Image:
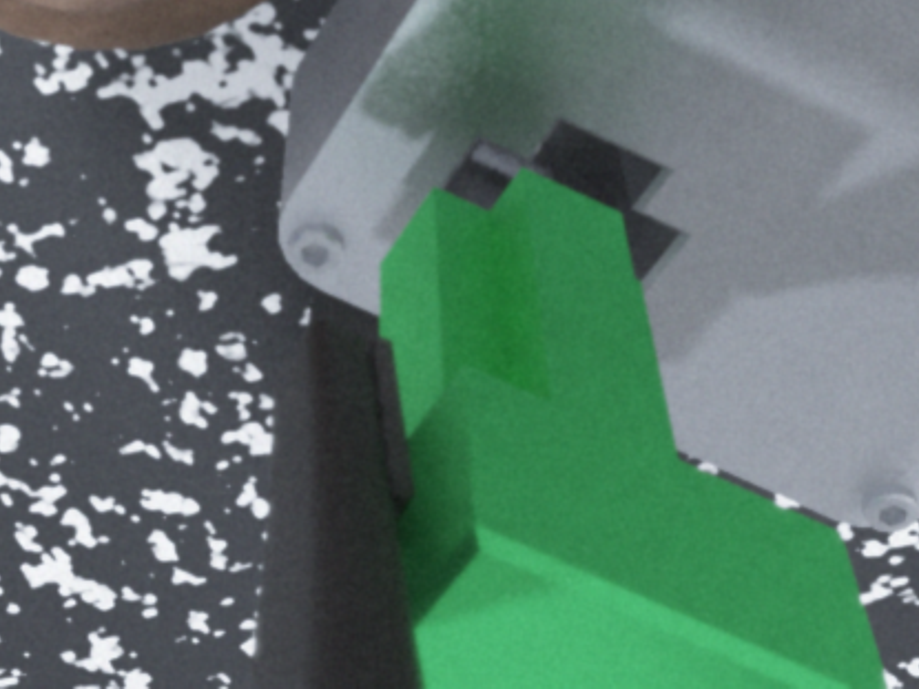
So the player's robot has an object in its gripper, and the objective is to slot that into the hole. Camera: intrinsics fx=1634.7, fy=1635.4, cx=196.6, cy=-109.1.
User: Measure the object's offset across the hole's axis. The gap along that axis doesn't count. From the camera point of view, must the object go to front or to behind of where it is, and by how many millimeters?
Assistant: To behind, 5.8 mm
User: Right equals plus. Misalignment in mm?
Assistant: -4.9 mm
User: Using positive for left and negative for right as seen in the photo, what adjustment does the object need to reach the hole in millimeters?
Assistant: -4.9 mm
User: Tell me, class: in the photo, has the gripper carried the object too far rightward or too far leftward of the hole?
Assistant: It has carried it too far leftward.
